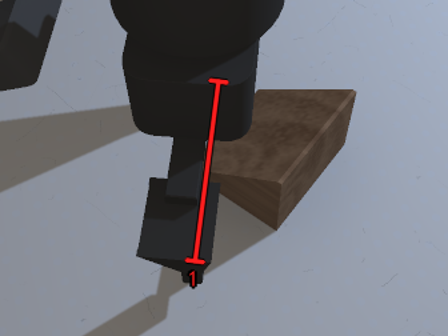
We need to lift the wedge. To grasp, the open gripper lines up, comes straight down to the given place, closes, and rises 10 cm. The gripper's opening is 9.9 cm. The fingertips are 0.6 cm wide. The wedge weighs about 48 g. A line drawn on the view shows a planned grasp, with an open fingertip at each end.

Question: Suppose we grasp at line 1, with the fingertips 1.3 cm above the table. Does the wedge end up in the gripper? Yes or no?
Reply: No
